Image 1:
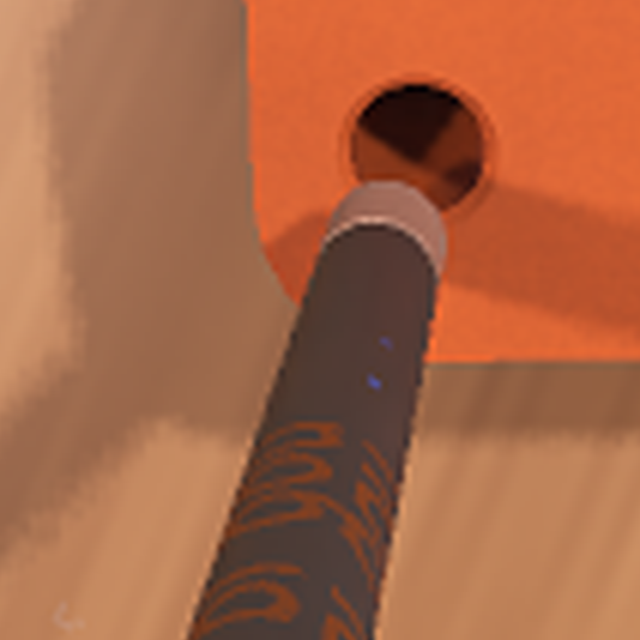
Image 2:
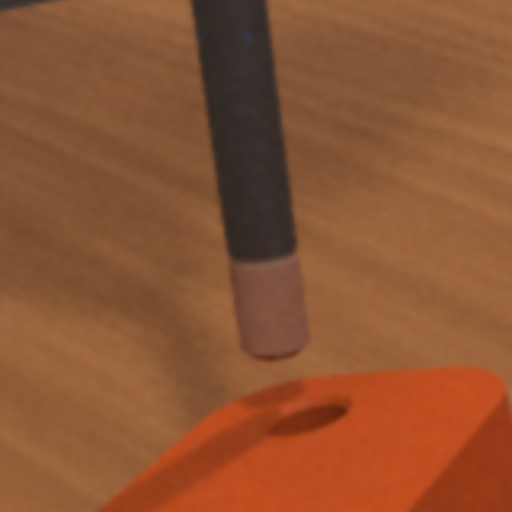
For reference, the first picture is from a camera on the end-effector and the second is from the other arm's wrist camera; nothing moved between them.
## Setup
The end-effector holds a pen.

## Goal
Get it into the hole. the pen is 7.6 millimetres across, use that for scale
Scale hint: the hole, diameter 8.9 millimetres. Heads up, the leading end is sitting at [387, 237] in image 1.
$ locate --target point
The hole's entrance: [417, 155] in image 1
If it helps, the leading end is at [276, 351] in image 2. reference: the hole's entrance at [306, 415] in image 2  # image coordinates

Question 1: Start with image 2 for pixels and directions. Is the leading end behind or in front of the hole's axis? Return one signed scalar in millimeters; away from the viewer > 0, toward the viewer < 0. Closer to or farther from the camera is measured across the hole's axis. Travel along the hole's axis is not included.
3.2

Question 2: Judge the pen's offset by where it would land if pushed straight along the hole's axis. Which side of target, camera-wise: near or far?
Far.

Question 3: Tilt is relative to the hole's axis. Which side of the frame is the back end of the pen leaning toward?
Right
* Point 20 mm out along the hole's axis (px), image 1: [421, 280]
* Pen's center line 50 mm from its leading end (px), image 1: [320, 491]
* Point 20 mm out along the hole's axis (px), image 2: [253, 247]
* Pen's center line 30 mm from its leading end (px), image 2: [239, 82]
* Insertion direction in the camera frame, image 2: [0.20, 0.89, 0.42]
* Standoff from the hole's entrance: 7.0 mm
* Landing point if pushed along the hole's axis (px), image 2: [294, 408]
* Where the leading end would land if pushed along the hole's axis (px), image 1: [387, 195]
